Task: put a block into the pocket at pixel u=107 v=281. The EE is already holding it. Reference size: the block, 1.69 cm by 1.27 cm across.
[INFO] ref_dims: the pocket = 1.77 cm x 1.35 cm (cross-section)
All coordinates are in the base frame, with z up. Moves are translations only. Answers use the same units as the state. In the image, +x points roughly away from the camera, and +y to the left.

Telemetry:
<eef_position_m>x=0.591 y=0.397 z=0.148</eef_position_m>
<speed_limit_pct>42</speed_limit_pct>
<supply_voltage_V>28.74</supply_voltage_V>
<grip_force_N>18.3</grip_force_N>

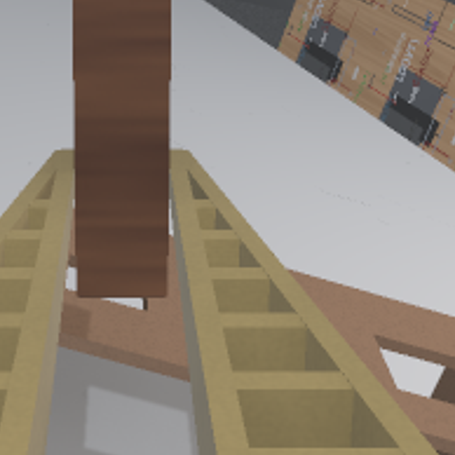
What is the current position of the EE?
x=0.591 y=0.397 z=0.148
